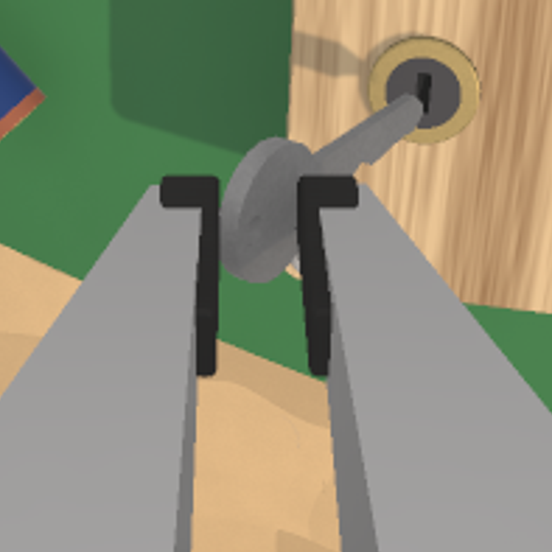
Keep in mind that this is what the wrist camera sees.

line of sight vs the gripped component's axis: 33 degrees
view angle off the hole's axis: 23 degrees

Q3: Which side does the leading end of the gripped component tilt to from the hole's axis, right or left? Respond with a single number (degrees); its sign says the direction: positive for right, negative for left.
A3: 20
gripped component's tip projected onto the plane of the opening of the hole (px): (422, 92)
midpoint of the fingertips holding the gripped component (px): (258, 204)
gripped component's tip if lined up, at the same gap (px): (418, 109)
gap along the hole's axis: 0.7 cm
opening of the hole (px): (423, 93)

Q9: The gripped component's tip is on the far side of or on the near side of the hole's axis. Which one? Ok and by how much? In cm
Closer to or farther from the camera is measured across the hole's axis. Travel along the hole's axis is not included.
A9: 0.0 cm
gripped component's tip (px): (417, 108)
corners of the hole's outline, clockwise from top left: (417, 72), (432, 74), (428, 114), (414, 112)

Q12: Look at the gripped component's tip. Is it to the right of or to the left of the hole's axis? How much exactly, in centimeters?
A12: 0.0 cm
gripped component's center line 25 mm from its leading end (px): (337, 164)
